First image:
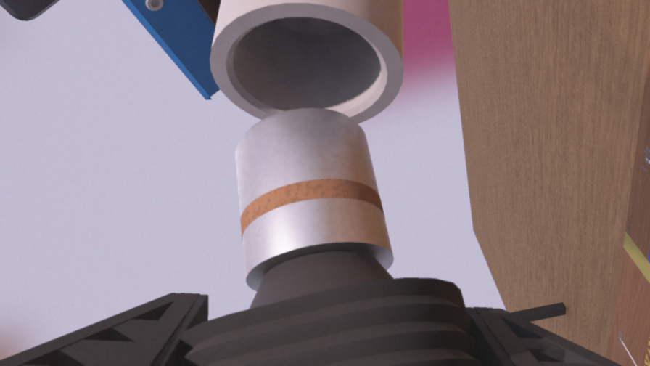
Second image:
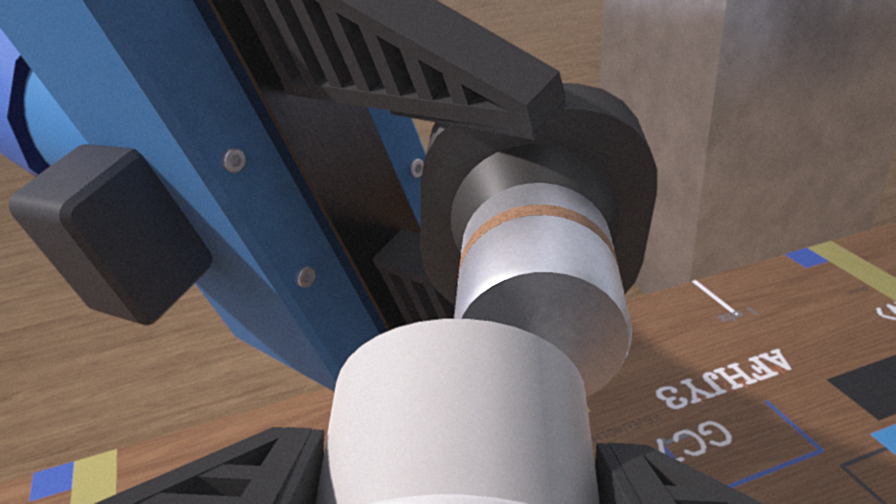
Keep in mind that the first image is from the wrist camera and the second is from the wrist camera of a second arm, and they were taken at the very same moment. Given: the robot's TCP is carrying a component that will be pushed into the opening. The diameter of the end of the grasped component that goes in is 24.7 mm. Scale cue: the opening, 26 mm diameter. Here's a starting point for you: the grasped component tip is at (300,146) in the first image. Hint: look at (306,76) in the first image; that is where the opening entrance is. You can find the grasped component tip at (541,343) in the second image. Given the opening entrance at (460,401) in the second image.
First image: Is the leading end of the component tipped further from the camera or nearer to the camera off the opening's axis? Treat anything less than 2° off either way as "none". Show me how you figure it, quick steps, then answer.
If it were straight, the component would be seen about 58° from end-on
It's seen about 57° from end-on
Its back end leans 58 - 57 = 1° nearer to the camera, so its leading end points further from the camera
Answer: none
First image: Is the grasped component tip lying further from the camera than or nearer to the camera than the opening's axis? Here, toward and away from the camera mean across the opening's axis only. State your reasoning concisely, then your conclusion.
The first image: leading end at (300,146), opening at (306,76)
The second image: leading end at (541,343), opening at (460,401)
Let g be the gap along the axis, d the offset away from the first image's camera, and s the offset to the right in the first image
s ≈ 0.1 mm
In the first image it looks 12.9 mm out along the axis: 0.78 g + 0.63 d = 12.9
In the second image it looks 11.0 mm across the axis (right is positive): 0.93 d + 0.36 s = 11.0
Solving: g = 7.0 mm, d = 11.8 mm
Answer: Further
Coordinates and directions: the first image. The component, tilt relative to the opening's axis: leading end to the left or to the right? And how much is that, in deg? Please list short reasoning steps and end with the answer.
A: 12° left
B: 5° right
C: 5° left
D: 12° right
Leading end at (300,146)
30 mm back along its center line: (325,301)
If it were straight, that would be at (286,304)
The difference has a component of 38.1 px to the right
At about 6.18 px/mm, that's 38.1 / 6.18 = 6.2 mm
Its back end leans asin(6.2 / 30) = 12° that way, so its leading end points to the left
Answer: A
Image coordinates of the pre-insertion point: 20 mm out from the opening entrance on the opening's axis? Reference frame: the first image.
(297,177)
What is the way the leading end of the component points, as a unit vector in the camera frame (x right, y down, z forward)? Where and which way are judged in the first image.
[-0.15, -0.87, 0.47]
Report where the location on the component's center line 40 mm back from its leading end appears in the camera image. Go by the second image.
(533,208)
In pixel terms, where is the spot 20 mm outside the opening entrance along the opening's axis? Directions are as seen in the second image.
(462,294)
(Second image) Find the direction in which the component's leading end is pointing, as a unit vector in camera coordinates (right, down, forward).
[-0.07, 0.53, -0.85]
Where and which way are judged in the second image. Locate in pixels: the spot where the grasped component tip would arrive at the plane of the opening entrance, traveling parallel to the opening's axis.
(545,385)
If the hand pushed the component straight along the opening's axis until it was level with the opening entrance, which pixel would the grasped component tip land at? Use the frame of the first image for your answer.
(303,115)
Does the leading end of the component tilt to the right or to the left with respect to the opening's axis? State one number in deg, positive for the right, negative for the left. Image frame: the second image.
-2
